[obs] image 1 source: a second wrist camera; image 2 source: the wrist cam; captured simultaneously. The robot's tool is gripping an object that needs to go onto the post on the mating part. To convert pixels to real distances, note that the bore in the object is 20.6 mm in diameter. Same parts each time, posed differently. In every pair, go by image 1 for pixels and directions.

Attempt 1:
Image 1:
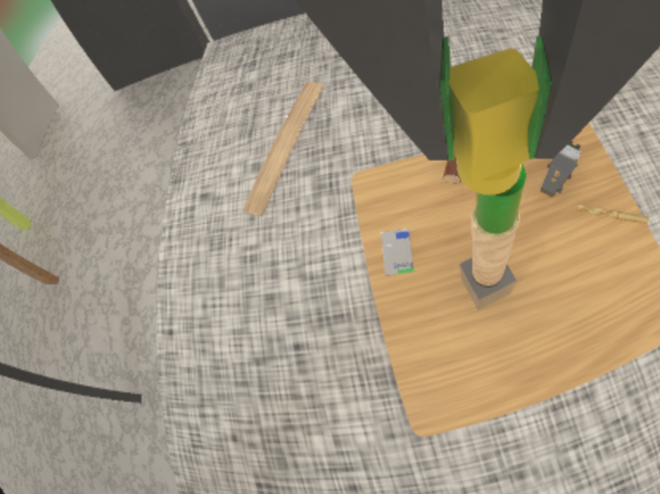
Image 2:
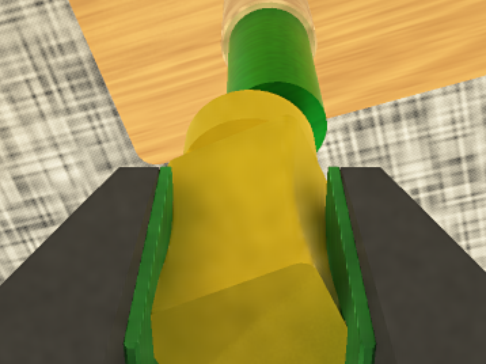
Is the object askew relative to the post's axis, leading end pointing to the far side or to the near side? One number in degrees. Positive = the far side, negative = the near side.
0
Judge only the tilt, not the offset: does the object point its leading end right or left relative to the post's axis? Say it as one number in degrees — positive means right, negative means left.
0
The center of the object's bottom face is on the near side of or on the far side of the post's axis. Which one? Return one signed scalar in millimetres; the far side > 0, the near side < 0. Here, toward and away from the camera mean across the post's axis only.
-1
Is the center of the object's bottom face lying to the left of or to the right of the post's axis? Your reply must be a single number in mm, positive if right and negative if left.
-5
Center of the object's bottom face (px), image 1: [489, 166]

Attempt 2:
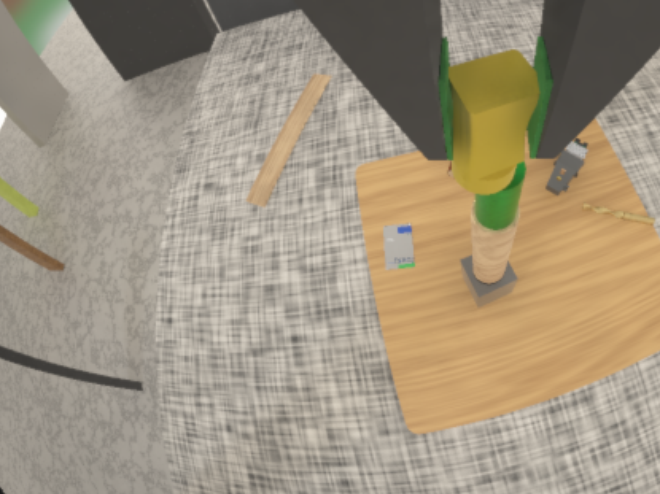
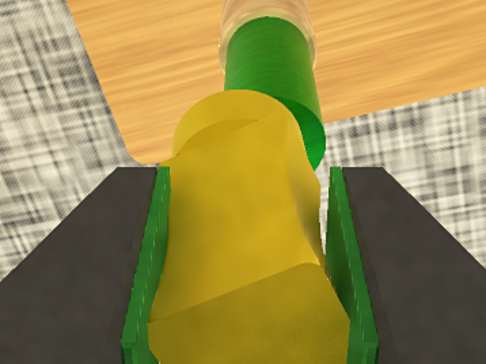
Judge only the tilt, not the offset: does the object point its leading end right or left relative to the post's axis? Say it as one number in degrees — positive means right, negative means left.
-4
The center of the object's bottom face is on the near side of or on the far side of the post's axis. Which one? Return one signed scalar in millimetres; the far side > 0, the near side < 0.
-1
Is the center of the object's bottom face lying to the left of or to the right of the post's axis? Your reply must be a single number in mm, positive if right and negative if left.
-6
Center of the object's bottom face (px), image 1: [483, 166]
